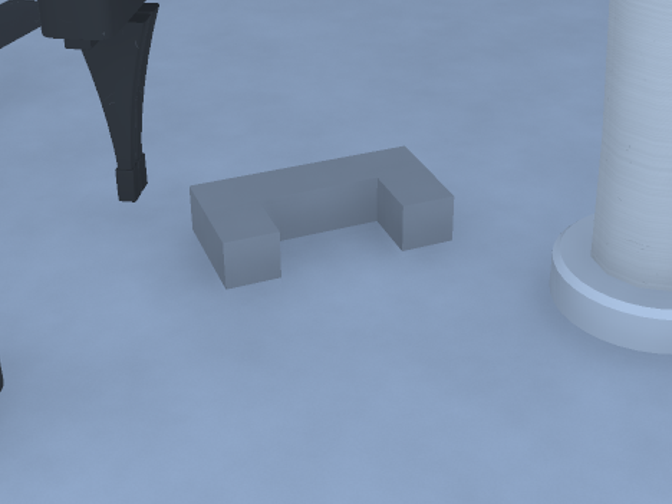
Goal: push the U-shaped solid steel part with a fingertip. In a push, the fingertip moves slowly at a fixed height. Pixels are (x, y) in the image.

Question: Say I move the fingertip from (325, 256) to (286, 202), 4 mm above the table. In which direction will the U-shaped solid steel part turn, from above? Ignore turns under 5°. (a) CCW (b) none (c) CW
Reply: c
